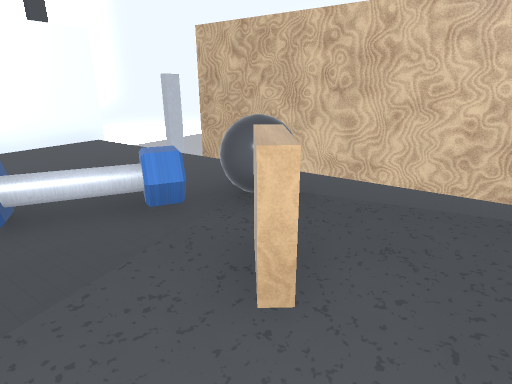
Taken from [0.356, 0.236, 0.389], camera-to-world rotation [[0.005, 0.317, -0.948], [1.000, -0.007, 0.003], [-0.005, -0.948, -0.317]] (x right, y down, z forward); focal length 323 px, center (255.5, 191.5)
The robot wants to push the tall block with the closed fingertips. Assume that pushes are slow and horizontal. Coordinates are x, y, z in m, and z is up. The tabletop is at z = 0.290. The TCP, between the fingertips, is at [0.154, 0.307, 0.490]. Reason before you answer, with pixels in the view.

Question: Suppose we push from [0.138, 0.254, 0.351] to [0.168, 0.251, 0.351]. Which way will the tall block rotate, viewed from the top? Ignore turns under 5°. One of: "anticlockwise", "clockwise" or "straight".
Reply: Center of mass: [271, 204]
Path: [281, 143] to [279, 152]
Looking along the push, its line passes 0.003 m left of the center of mass.
That leaves almost no lever to turn it.
Answer: straight
